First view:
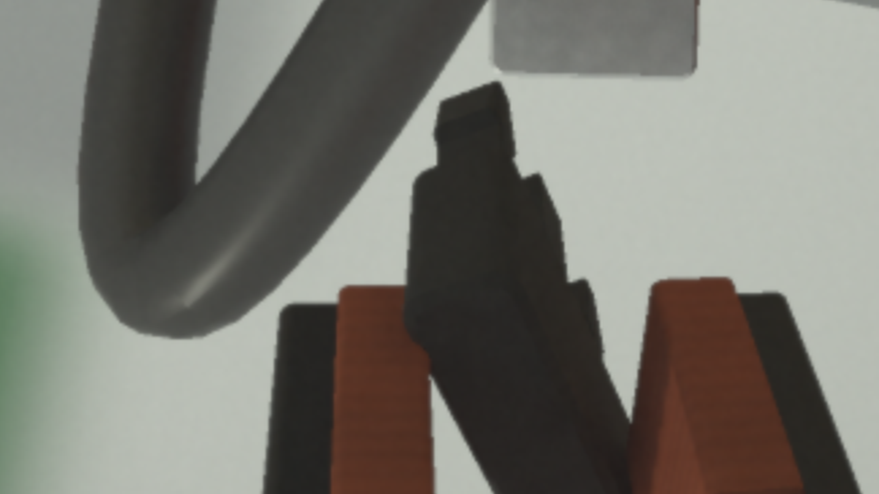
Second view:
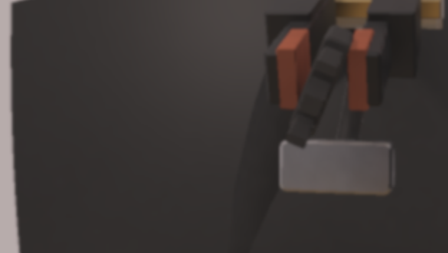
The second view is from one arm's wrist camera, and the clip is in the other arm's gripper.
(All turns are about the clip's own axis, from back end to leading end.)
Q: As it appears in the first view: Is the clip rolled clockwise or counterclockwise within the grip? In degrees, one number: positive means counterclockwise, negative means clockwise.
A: 23.6

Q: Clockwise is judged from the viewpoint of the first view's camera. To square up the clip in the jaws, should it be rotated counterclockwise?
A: No
